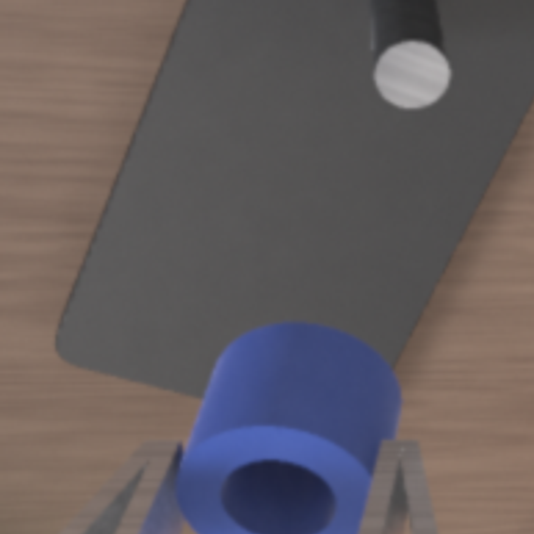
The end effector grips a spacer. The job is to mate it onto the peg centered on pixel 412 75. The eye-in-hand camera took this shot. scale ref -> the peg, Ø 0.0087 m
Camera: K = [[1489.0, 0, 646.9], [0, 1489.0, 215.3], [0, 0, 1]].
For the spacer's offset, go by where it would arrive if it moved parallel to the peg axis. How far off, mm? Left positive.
13 mm
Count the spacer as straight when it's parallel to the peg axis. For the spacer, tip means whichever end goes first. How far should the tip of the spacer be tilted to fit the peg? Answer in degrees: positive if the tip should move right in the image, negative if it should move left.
-11°
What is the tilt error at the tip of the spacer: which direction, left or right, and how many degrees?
Right, 11°
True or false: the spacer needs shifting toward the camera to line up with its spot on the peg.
True
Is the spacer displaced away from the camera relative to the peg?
Yes
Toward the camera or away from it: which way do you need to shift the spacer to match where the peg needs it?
Toward
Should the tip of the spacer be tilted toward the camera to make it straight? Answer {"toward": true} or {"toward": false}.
{"toward": false}
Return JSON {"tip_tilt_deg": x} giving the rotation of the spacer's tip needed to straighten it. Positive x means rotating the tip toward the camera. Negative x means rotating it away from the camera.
{"tip_tilt_deg": -3}
